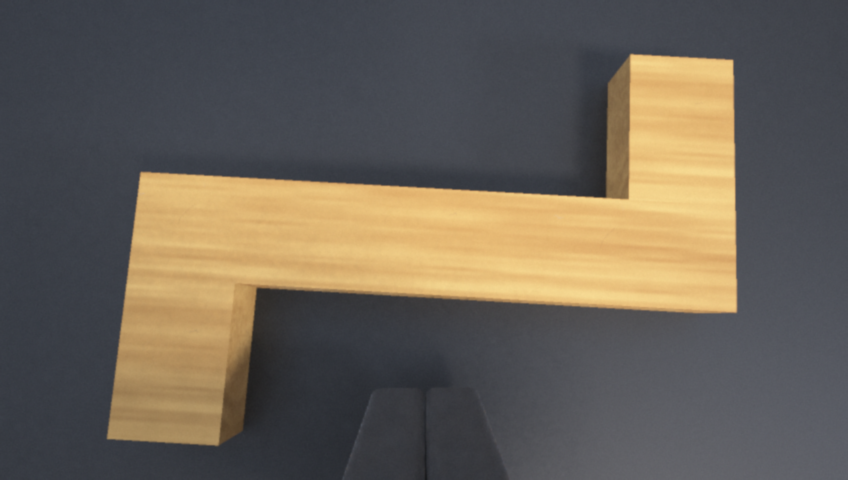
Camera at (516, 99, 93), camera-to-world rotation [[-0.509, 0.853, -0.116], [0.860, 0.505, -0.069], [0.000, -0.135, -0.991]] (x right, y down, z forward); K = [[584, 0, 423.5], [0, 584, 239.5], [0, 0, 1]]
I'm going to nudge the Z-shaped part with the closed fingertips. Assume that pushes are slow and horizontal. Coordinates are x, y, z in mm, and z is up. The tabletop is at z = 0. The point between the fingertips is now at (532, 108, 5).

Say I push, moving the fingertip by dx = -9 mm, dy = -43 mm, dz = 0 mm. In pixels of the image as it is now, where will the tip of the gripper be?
(214, 245)

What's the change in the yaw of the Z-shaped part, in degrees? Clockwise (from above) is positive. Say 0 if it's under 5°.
19

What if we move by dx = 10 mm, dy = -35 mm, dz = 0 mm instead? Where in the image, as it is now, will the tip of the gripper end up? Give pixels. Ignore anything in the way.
(186, 381)

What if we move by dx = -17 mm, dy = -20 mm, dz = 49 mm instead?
(297, 226)
